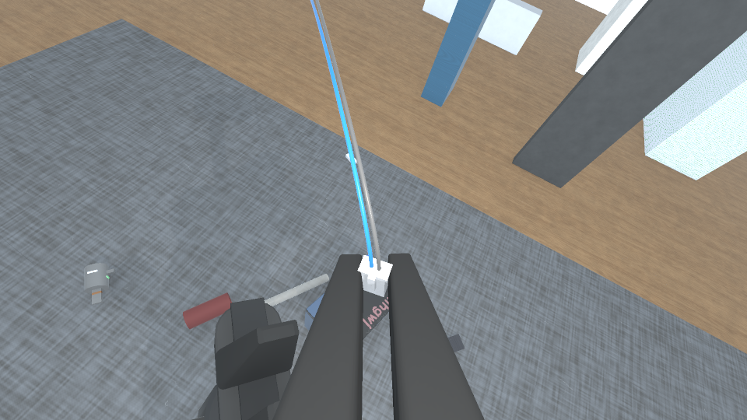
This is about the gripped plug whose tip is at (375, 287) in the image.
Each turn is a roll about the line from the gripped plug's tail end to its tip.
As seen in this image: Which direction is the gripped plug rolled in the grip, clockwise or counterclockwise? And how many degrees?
21° clockwise
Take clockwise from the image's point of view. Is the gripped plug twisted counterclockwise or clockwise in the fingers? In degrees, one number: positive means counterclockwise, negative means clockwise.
-21
